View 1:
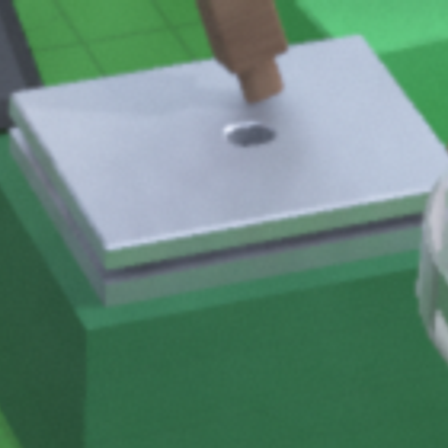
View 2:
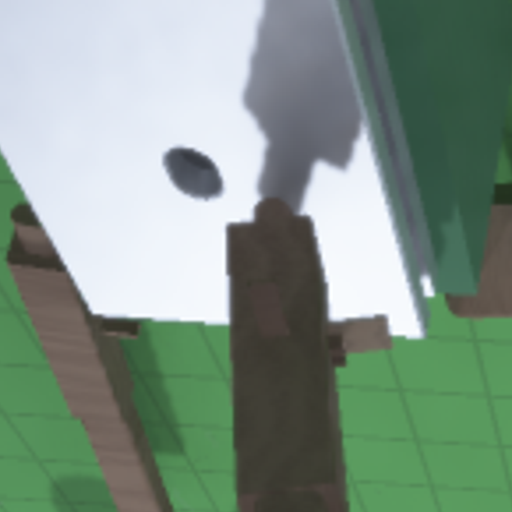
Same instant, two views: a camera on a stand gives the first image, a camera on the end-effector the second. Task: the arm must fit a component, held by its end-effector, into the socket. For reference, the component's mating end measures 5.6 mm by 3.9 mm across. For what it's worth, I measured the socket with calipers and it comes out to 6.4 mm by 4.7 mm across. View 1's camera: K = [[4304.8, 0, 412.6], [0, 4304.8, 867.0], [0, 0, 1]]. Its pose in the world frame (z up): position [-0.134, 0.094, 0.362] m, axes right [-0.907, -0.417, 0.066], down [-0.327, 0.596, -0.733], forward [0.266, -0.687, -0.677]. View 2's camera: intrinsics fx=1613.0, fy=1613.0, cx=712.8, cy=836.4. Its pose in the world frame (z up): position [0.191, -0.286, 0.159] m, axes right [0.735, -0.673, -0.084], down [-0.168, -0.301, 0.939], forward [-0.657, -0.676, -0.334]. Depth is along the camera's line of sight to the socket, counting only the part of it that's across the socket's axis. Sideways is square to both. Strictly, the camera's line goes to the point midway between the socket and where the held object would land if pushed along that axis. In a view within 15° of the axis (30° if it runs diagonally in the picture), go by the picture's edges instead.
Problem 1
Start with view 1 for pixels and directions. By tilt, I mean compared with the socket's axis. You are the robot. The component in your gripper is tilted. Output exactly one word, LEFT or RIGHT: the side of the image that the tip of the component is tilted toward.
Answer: RIGHT
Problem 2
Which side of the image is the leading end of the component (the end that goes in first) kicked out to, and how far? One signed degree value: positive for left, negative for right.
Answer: -20°
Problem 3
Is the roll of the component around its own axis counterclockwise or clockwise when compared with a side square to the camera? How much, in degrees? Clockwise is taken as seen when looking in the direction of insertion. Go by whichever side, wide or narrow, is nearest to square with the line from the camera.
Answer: Hard to tell from this view: probably between 9 deg clockwise and 23 deg counterclockwise. I'd look again from closer, or from another side.
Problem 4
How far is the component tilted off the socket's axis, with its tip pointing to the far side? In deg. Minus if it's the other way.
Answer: -9
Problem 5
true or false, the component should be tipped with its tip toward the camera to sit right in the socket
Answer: false
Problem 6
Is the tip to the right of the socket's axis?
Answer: yes
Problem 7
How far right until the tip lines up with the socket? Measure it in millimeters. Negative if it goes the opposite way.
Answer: -1.7
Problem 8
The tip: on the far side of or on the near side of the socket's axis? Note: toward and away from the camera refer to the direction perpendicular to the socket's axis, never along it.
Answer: far side
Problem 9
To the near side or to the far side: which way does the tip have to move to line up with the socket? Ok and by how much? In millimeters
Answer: near side, 8.1 mm
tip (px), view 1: [264, 94]
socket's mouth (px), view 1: [249, 134]
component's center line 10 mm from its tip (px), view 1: [241, 25]
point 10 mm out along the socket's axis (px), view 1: [253, 67]
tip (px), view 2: [274, 221]
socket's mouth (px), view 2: [193, 174]
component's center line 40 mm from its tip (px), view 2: [294, 504]
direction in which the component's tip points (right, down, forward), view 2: [-0.19, -0.81, 0.56]
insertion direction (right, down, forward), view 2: [0.08, -0.94, 0.33]
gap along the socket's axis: 1.0 mm
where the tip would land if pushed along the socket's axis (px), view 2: [276, 213]
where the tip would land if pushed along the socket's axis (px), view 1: [264, 100]
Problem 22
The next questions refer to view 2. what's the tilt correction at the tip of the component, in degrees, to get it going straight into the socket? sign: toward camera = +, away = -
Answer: +20°
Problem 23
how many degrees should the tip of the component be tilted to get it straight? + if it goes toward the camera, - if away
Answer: +20°
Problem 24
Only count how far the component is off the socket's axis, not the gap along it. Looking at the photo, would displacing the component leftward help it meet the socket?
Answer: Yes
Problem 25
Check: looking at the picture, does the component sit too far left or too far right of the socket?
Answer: Too far right
